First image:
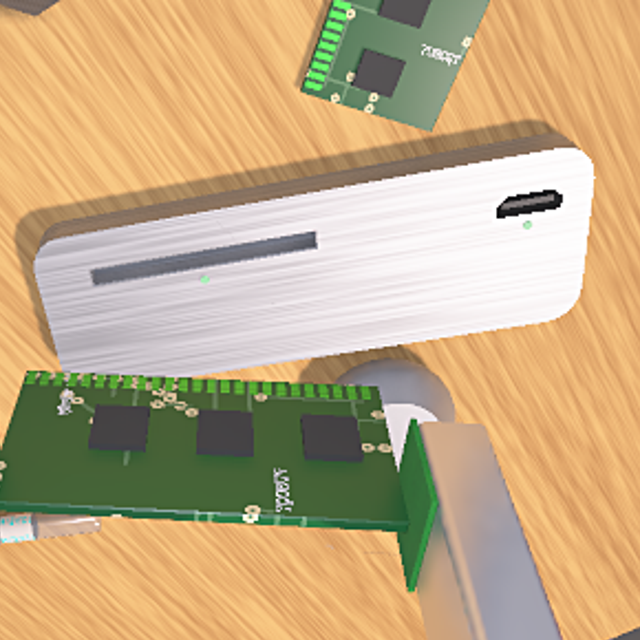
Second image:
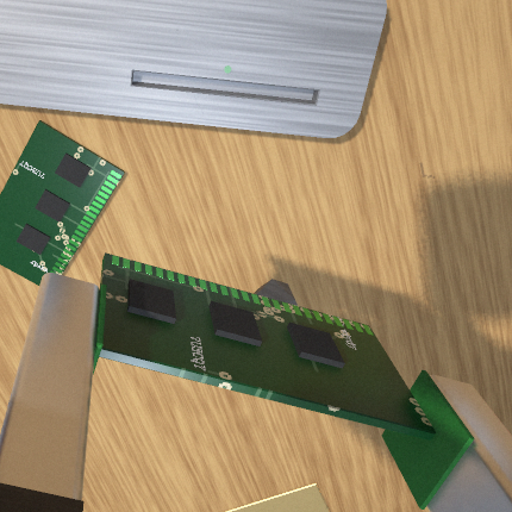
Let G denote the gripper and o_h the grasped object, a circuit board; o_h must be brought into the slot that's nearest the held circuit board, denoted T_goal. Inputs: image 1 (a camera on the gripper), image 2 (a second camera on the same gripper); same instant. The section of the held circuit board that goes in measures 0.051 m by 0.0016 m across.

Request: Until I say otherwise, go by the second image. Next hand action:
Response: Tilt the circuit board's rear end 2.8 degrees left, pivoting on its leading end. Turn it 11.4 degrees counterclockwise, as seen from its rear end. Move the circuit board 2.6 mm right and 19.9 mm toward the top of the picture. Then guide it straight in.
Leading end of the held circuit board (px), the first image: [200, 382]
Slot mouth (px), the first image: [201, 259]
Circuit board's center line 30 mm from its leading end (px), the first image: [194, 511]
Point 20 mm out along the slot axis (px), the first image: [204, 297]
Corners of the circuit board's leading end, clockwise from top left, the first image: [31, 369], [373, 385], [372, 394], [32, 379]
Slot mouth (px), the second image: [224, 87]
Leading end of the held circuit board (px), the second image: [239, 293]
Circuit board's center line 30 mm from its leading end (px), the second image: [269, 391]
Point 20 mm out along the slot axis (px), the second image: [230, 102]
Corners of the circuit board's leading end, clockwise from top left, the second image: [108, 253], [366, 324], [362, 331], [105, 261]
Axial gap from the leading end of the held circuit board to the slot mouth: 90.1 mm
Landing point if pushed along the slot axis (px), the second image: [211, 156]
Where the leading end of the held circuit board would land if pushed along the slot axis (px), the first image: [191, 173]

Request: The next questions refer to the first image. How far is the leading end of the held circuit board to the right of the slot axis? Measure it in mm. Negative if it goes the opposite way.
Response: -1.3

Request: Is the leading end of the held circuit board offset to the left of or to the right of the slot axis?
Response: Left
